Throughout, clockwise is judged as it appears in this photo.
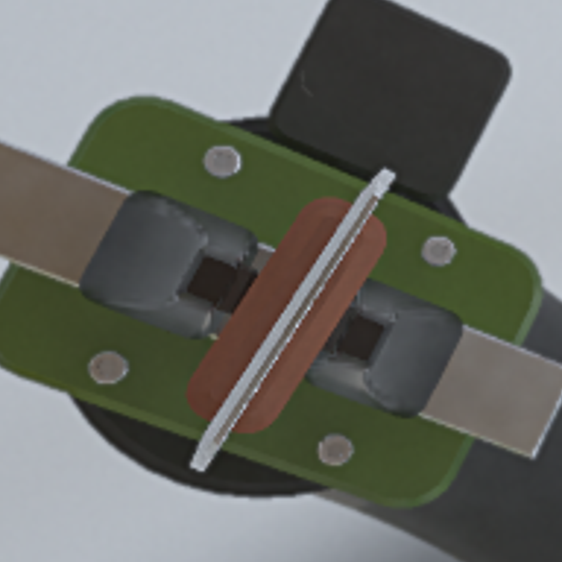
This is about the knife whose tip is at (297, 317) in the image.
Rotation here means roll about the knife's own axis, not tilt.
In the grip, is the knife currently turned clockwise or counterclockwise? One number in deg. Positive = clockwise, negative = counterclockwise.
4.7
